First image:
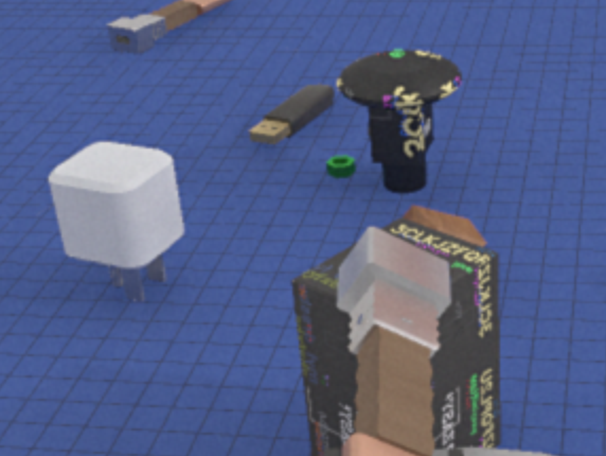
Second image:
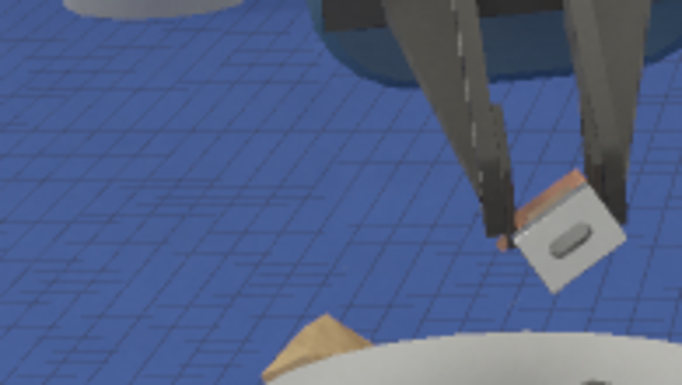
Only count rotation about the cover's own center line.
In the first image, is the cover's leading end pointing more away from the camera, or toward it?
away
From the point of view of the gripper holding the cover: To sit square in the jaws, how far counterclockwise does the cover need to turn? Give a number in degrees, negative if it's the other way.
31
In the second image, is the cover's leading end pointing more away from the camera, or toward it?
toward
